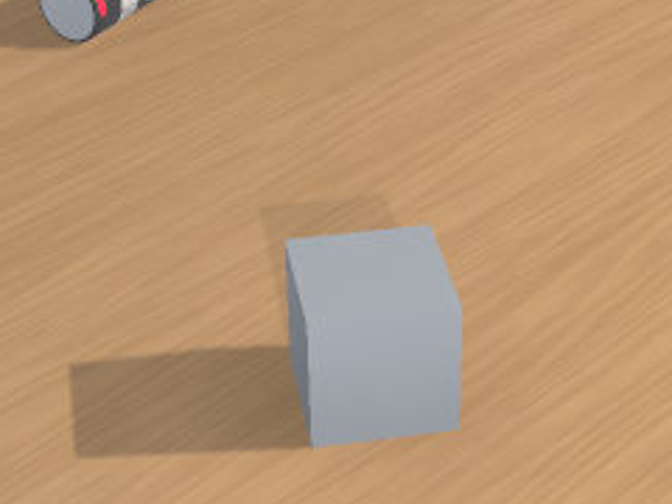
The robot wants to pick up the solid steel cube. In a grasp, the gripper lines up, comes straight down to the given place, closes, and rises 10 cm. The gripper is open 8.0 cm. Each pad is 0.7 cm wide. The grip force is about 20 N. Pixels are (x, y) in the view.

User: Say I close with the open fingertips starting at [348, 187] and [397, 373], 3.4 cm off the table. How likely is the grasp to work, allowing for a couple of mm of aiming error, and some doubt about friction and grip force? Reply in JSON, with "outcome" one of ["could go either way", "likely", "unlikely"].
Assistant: {"outcome": "could go either way"}
